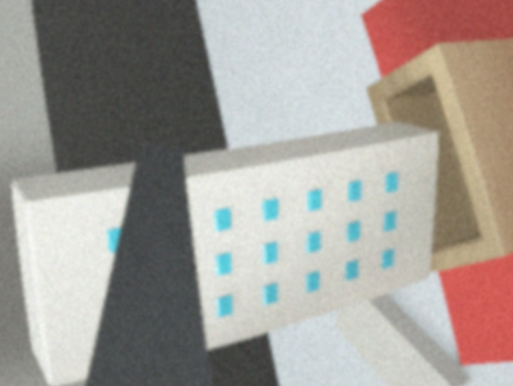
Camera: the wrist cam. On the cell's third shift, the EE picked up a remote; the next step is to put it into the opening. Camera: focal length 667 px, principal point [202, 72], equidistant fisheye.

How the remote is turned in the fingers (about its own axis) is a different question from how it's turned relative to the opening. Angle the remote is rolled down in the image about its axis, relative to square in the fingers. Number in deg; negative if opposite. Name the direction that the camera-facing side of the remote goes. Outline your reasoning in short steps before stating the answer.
Across its leading end, its midline runs from [410, 266] to [418, 128]
Square in the fingers, that would run from [390, 249] to [441, 142]
So it's rolled about 26° up in the image
=> -26
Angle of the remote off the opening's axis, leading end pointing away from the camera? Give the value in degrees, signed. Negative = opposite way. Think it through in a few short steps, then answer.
If it were straight, the remote would be seen about 46° from end-on
It's seen about 49° from end-on
Its tail end leans 49 - 46 = 3° away from the camera, so its leading end points towards the camera
=> -3
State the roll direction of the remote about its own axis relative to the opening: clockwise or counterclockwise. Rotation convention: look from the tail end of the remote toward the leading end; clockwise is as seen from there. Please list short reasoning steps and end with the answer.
Across its leading end, its midline runs from [410, 266] to [418, 128]
Matched to the opening, that would run from [434, 269] to [395, 130]
So it's rolled about 28° clockwise
=> Clockwise
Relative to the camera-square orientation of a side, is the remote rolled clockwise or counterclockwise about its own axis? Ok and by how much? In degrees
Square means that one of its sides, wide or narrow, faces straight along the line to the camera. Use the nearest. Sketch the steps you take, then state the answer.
Across its leading end, its midline runs from [410, 266] to [418, 128]
Square to the camera, that would run from [432, 269] to [397, 129]
So it's rolled about 25° clockwise
=> Clockwise, 25°
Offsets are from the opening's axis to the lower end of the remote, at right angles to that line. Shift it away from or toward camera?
Toward
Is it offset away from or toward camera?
Away
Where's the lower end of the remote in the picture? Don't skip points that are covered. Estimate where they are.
[415, 199]
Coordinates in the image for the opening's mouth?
[429, 165]
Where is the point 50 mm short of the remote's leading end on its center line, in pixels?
[262, 238]
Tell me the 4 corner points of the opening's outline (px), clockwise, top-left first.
[382, 100], [429, 73], [479, 238], [426, 251]
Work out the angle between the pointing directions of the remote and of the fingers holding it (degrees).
66°
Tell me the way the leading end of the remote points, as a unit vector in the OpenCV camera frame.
[0.90, -0.09, 0.43]
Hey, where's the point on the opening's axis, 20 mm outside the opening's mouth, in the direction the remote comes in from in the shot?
[377, 177]
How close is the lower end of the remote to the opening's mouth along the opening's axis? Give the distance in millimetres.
2.6 mm
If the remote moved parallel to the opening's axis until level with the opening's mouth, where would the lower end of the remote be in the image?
[421, 197]
